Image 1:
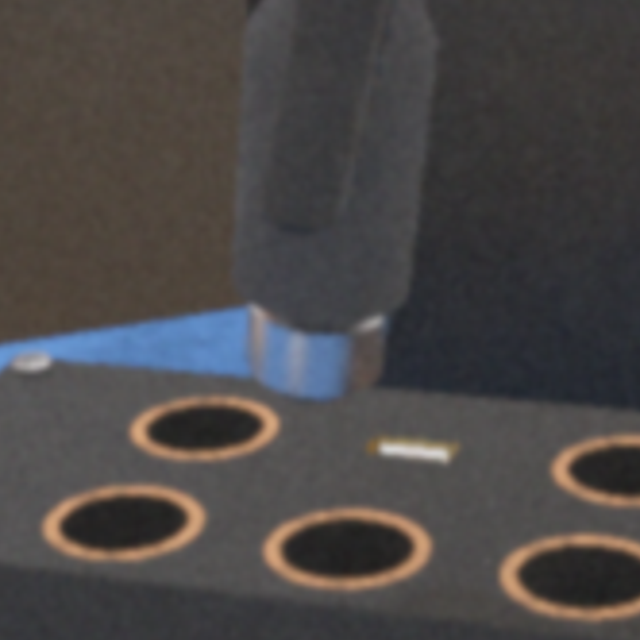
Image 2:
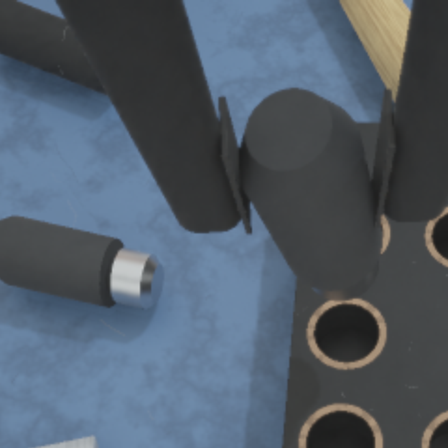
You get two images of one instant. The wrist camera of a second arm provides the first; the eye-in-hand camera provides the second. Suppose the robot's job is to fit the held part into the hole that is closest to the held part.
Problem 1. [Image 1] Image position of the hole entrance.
[347, 548]
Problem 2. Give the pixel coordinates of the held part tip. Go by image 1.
[312, 376]
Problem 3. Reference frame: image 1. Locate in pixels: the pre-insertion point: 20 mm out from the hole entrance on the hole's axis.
[343, 406]
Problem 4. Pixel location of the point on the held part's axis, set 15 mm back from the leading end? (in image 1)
[321, 272]
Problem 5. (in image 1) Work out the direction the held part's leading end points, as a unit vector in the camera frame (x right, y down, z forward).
[-0.05, 0.77, 0.64]
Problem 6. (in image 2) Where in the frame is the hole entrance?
[346, 332]
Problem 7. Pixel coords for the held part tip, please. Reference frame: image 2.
[344, 270]
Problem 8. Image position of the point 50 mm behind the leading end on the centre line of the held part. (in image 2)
[291, 138]
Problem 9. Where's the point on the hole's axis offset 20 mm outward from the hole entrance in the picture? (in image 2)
[345, 293]
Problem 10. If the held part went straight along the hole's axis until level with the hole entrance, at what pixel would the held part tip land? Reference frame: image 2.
[345, 320]
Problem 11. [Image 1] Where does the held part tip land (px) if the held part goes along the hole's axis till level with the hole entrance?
[318, 546]
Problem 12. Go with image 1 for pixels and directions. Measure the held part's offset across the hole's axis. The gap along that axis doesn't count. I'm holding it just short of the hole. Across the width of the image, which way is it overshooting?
To the left.
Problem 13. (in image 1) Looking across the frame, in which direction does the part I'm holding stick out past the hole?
To the left.
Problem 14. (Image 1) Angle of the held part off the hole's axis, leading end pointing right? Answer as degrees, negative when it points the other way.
-6
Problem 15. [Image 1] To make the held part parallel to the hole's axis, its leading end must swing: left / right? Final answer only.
Right
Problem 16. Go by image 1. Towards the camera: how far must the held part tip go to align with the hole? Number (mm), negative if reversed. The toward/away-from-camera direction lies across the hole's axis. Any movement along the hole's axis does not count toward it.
0.7
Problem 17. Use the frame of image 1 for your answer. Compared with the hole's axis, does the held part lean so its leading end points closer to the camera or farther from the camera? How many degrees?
Farther, 11°
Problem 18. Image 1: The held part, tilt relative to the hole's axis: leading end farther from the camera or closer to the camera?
Farther
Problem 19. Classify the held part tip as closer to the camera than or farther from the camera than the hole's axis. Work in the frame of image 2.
Farther
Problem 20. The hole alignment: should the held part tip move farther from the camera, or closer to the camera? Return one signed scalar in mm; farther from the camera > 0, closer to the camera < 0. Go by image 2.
-3.8
